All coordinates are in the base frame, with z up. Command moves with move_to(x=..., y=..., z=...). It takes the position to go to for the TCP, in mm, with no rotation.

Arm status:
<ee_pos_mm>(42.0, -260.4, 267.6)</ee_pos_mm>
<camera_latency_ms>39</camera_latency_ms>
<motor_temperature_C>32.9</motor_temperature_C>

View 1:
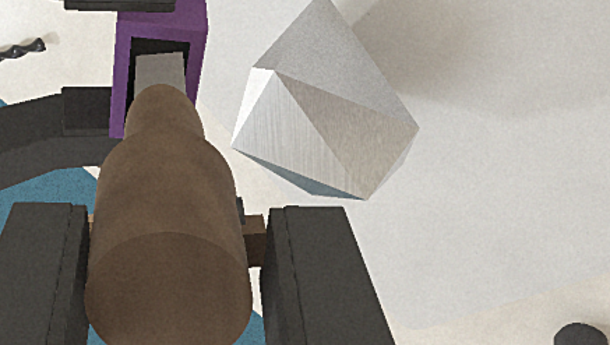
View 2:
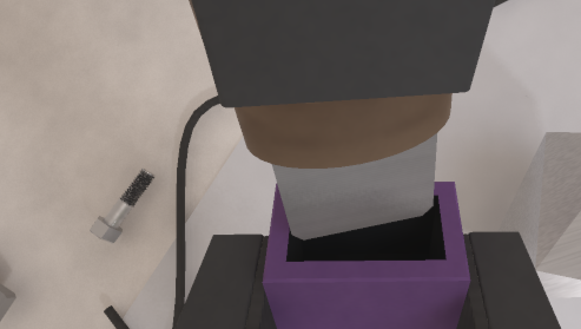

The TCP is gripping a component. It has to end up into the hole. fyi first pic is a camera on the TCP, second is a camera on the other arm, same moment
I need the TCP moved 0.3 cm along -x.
move_to(x=39.0, y=-260.4, z=267.6)
